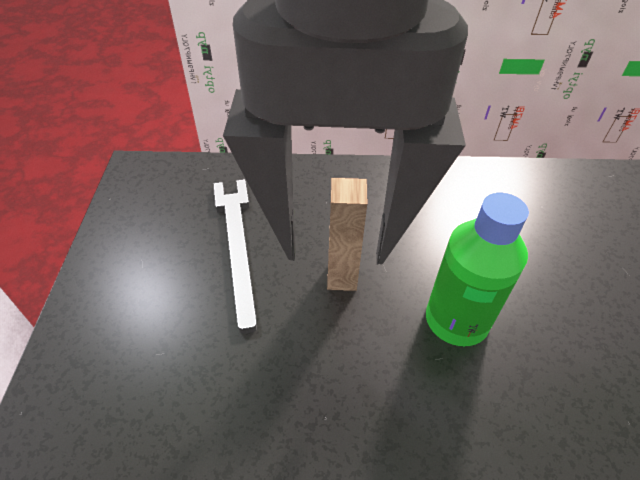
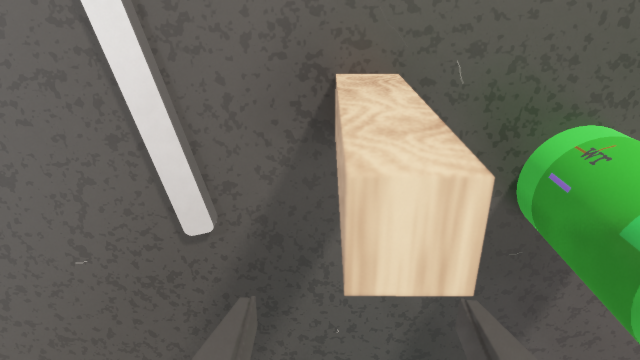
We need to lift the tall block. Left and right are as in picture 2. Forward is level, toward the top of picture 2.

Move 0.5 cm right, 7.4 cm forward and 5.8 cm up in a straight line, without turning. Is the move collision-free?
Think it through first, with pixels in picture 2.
Path of the gripper's tip: (356, 311) to (500, 86)
Height above the table: 7.8 cm to 13.6 cm
Nothing is in the way.
Answer: Yes
